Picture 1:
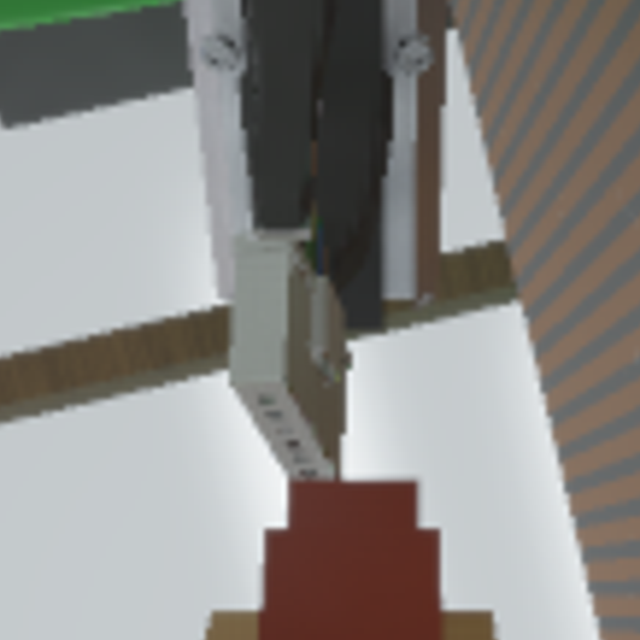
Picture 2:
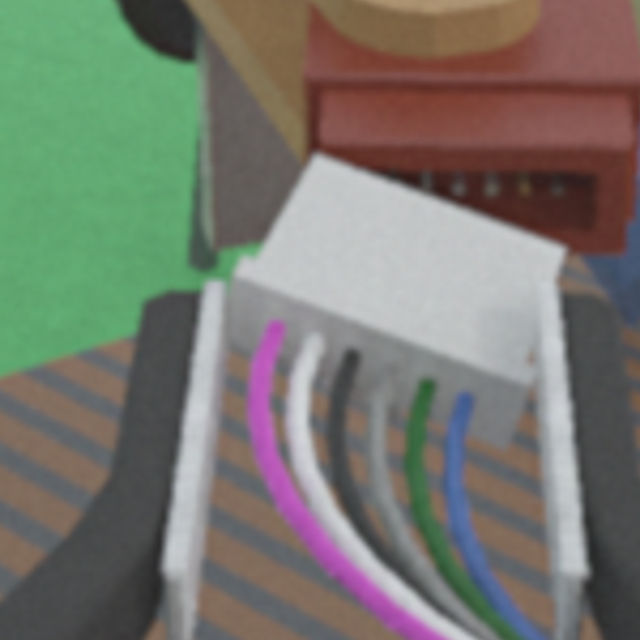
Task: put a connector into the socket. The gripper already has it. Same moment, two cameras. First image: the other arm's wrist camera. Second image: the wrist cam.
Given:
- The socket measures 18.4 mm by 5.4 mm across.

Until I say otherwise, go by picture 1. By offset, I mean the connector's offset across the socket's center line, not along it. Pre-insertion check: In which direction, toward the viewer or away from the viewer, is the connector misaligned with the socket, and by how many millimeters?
Toward the viewer, 3.2 mm
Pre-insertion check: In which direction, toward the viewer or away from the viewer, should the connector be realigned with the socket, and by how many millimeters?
Away from the viewer, 3.2 mm
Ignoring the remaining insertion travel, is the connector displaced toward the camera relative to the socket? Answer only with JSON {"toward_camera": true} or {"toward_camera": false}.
{"toward_camera": true}
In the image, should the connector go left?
No
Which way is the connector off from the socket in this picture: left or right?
left
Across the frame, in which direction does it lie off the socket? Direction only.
left
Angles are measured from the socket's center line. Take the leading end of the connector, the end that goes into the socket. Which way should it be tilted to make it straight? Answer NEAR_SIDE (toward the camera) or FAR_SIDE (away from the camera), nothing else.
NEAR_SIDE
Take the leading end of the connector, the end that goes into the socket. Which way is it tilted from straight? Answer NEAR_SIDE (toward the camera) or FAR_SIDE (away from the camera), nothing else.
FAR_SIDE
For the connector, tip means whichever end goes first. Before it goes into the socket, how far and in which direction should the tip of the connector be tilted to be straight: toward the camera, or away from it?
15° toward the camera
